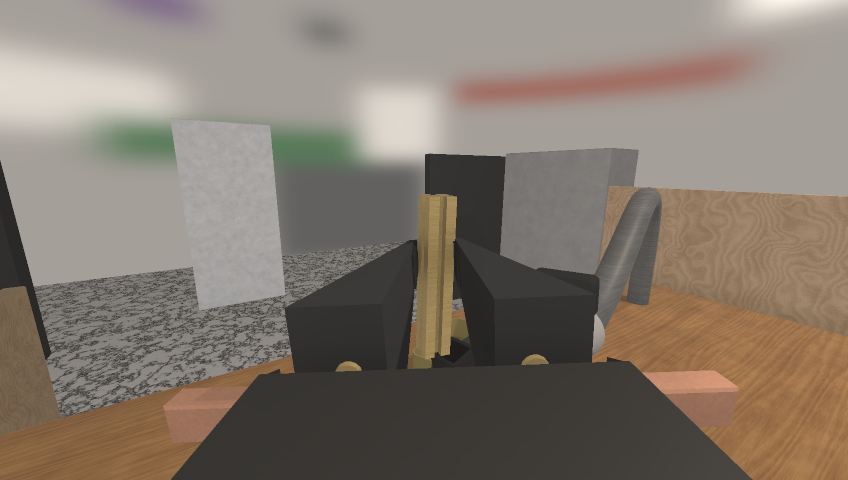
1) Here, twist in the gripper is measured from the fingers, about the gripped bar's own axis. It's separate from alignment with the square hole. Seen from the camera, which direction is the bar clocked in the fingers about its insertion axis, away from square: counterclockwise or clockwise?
counterclockwise
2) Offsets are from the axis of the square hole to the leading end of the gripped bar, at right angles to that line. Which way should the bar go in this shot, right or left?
It should go right.
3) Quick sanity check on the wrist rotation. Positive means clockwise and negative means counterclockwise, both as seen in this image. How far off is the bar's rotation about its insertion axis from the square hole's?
22°
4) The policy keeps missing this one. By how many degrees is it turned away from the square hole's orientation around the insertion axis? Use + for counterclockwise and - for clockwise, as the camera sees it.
-22°
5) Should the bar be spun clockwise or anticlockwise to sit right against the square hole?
anticlockwise
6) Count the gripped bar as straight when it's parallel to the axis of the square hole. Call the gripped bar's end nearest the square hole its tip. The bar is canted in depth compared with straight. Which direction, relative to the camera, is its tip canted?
Toward the camera
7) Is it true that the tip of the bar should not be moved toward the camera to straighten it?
Yes
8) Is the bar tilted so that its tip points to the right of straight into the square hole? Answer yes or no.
no
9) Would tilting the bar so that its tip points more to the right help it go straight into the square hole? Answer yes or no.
yes
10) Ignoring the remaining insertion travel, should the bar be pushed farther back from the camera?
Yes.
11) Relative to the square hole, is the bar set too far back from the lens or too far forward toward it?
Too far forward toward the lens, 6 mm.
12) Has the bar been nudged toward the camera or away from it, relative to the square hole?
Toward it
